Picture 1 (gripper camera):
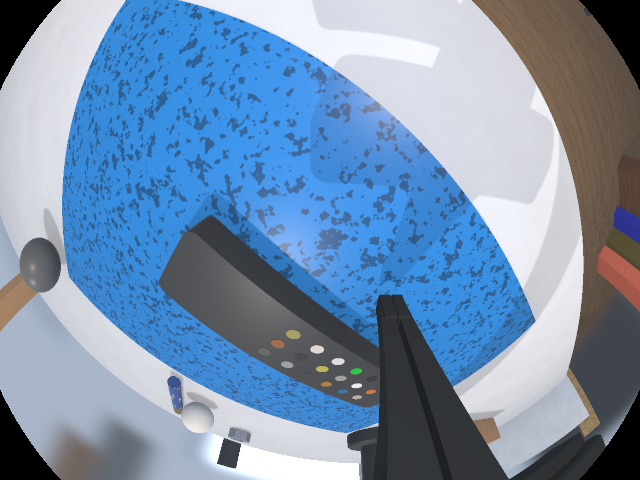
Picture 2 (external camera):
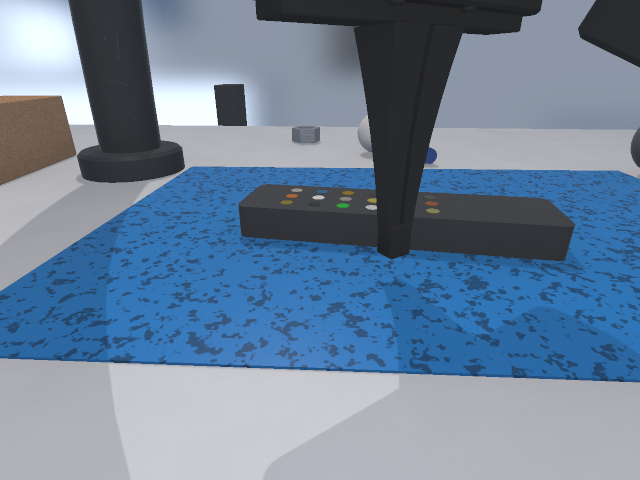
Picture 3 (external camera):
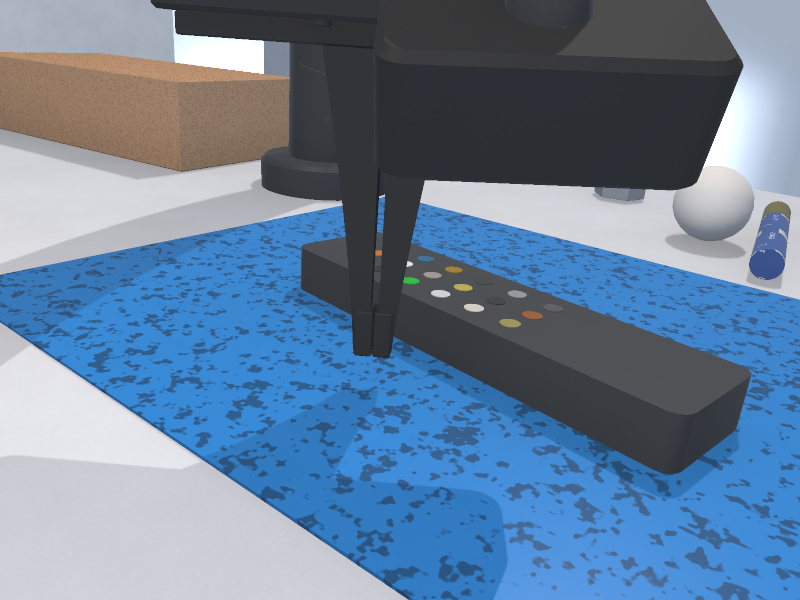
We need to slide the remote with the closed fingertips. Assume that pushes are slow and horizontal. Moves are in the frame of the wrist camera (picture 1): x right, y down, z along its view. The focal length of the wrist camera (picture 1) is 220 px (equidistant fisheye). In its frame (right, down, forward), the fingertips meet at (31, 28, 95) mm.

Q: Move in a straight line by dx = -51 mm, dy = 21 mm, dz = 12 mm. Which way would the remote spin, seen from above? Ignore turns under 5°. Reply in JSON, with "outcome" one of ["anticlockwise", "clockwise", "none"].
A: {"outcome": "anticlockwise"}
